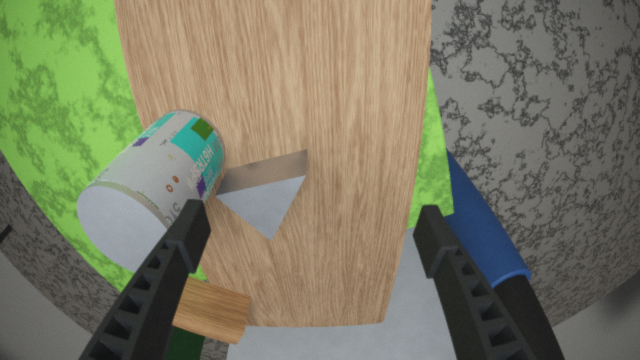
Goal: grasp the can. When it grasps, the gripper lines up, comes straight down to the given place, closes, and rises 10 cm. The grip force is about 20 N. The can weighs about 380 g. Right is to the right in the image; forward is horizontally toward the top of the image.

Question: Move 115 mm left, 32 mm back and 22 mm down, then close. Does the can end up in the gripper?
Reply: Yes.
